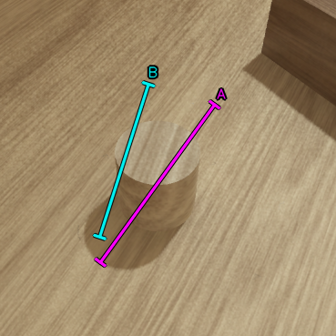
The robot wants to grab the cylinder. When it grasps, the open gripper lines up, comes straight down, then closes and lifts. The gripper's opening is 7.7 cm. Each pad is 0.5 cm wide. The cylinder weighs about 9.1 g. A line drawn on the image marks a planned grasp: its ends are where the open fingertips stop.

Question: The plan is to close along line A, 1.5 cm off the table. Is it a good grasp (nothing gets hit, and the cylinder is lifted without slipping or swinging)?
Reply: Yes.
